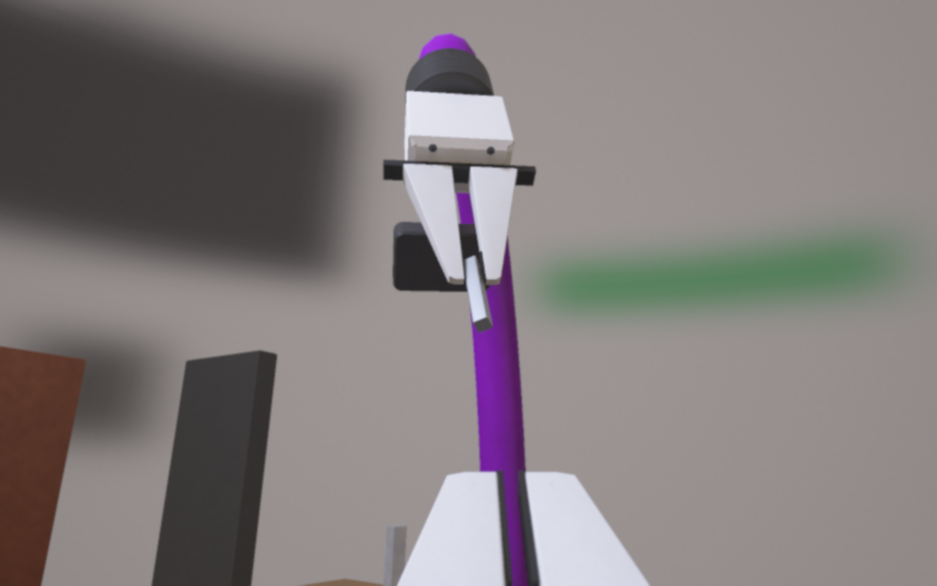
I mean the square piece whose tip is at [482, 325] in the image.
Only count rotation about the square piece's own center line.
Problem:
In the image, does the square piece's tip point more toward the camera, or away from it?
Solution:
Toward
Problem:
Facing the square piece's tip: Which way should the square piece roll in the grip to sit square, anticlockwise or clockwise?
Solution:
Clockwise
